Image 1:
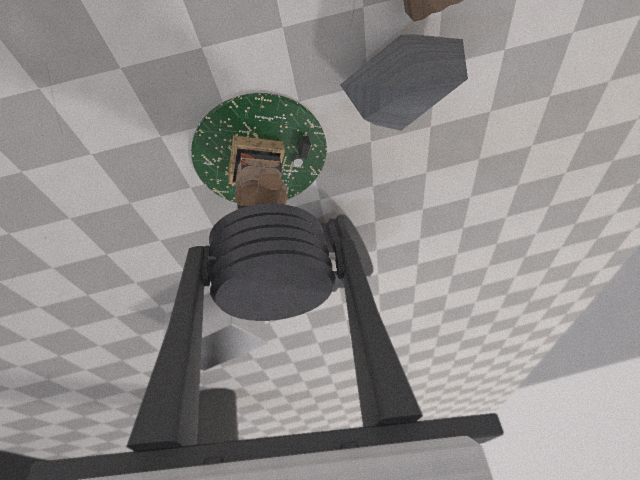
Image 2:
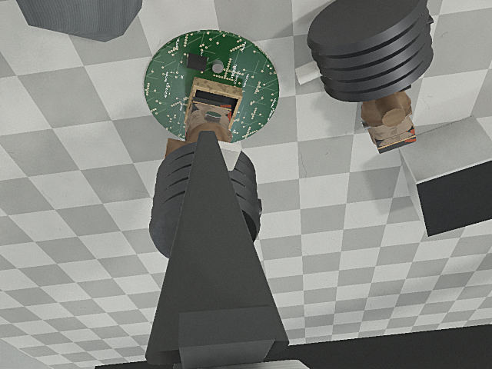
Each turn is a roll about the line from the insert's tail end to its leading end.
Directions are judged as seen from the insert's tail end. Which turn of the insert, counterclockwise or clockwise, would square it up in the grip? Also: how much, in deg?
Counterclockwise, 12 degrees
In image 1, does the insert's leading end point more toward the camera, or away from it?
Away
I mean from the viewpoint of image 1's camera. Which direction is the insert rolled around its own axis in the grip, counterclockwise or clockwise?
Clockwise
